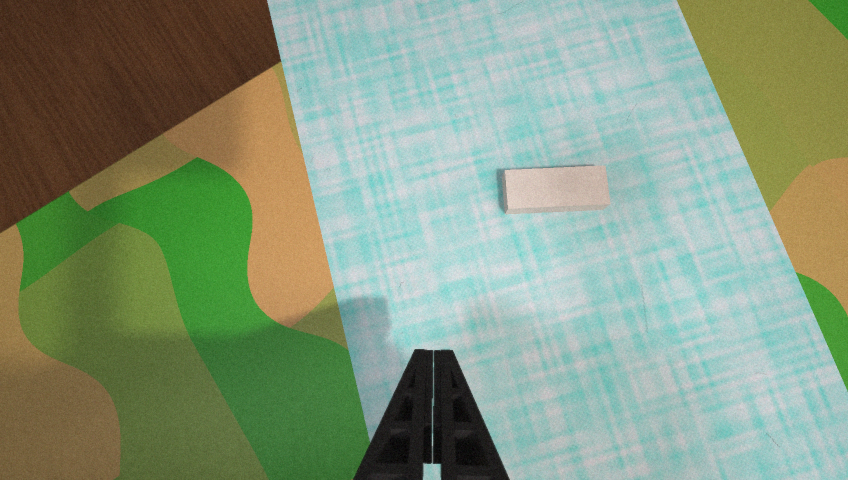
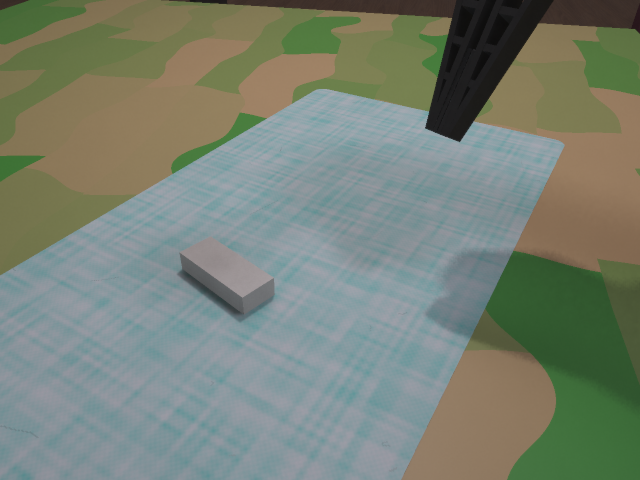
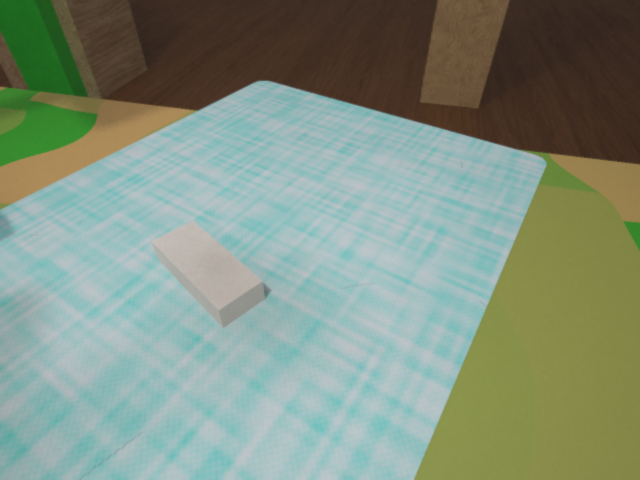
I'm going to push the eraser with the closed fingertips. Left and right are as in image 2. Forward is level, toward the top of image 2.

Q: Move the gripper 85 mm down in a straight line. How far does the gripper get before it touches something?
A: About 79 mm
